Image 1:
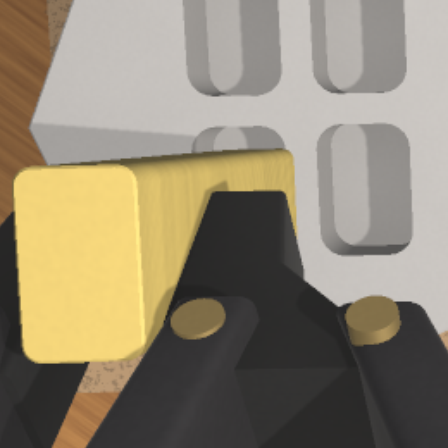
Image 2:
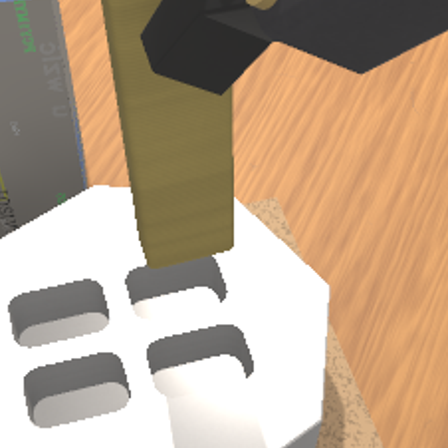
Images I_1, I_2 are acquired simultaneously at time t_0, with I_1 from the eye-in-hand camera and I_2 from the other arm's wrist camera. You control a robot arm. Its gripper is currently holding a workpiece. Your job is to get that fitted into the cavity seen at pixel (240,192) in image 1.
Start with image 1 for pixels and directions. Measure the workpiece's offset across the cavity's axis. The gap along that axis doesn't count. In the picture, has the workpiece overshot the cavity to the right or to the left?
It has overshot to the right.
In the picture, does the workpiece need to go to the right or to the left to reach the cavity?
It needs to go to the left.
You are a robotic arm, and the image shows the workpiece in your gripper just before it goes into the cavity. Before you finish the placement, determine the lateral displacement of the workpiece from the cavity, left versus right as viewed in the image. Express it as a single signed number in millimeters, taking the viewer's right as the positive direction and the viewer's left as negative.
+9.5 mm
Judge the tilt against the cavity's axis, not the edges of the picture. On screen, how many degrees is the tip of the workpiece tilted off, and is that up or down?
2°, down
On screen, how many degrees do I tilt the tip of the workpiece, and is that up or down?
2°, up
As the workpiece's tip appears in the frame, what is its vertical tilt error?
Tip tilted down
